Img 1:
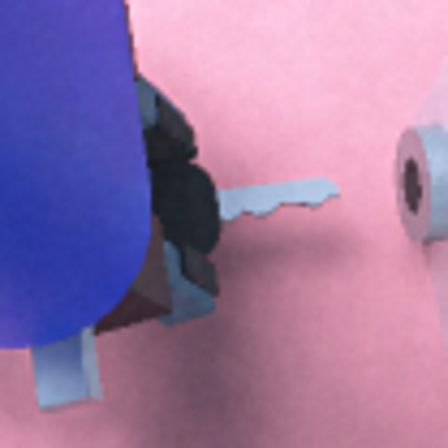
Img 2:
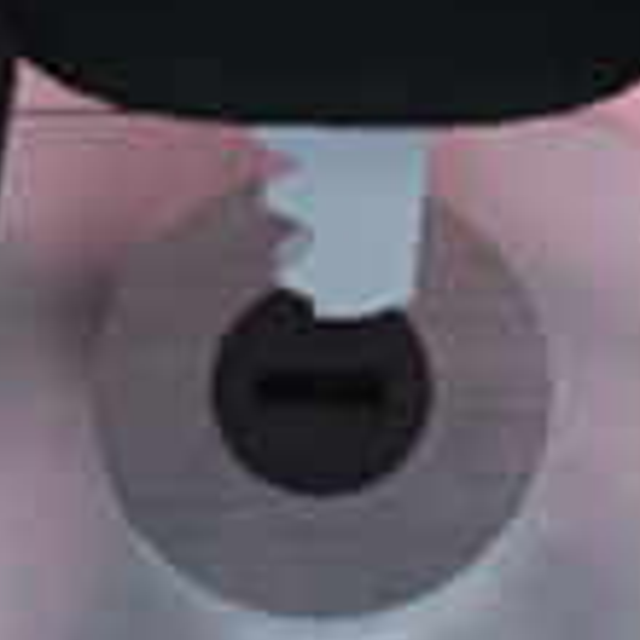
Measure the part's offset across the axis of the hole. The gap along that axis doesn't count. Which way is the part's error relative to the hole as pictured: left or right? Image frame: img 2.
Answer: Right
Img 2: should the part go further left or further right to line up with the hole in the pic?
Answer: further left
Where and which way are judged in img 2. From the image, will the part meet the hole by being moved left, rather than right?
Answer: Yes
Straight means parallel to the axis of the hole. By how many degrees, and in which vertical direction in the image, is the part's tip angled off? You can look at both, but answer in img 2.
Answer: 2° down
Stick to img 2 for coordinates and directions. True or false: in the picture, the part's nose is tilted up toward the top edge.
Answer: False
